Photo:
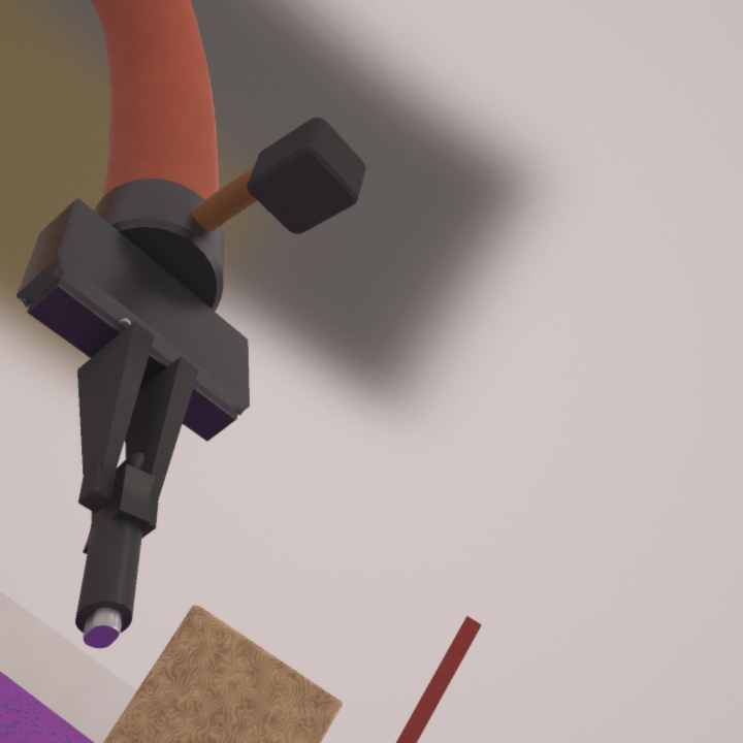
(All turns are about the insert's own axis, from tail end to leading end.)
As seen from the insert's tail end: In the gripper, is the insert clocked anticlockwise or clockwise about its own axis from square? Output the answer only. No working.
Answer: Clockwise
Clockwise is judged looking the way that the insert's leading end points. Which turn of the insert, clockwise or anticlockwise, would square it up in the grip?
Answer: Anticlockwise
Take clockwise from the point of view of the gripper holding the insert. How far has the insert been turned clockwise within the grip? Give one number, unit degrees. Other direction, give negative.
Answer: 11
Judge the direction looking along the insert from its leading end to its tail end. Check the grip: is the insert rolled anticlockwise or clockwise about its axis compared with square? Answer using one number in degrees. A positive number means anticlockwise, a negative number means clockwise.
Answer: 11
